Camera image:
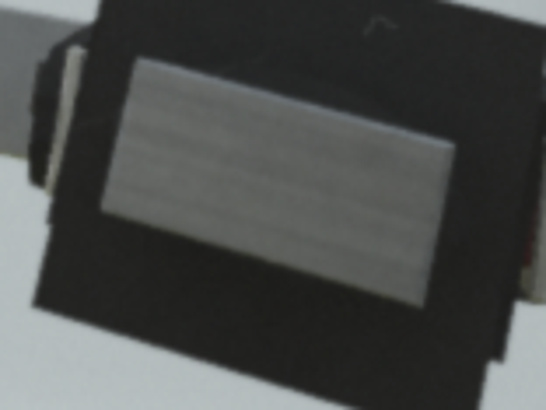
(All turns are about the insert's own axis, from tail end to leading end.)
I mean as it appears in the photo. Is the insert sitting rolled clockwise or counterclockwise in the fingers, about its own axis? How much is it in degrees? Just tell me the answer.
Clockwise, 4 degrees
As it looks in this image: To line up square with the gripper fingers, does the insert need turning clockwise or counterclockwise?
Counterclockwise
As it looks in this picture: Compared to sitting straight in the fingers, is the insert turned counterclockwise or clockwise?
Clockwise
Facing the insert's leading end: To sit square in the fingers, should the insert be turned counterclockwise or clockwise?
Counterclockwise
